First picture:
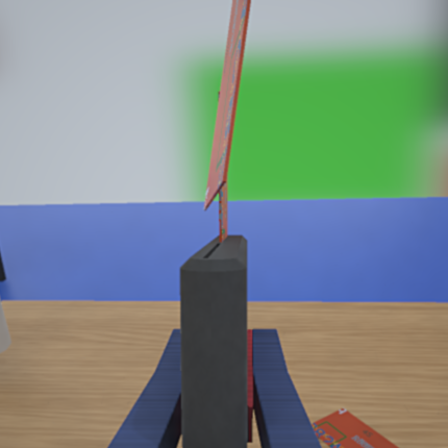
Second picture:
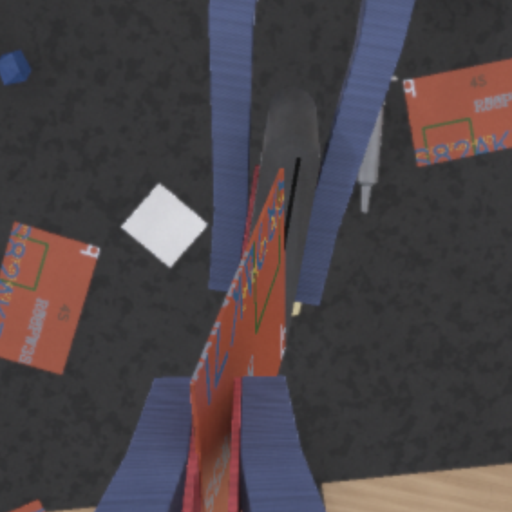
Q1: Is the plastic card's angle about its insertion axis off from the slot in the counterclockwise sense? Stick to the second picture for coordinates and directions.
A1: Yes.
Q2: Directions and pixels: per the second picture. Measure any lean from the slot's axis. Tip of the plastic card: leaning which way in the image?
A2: Right
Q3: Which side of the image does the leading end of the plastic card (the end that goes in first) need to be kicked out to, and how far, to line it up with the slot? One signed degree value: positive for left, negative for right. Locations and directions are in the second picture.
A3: 9°
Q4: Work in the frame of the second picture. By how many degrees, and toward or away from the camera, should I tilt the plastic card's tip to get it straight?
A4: 7 degrees, away from the camera.
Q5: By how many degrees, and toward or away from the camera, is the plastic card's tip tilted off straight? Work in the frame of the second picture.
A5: 7 degrees, toward the camera.
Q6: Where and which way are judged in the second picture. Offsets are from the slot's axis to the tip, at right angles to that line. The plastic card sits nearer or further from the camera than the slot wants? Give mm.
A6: Nearer, 3 mm.
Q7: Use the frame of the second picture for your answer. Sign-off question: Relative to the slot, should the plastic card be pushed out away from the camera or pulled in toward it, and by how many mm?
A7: Out away from the camera, 3 mm
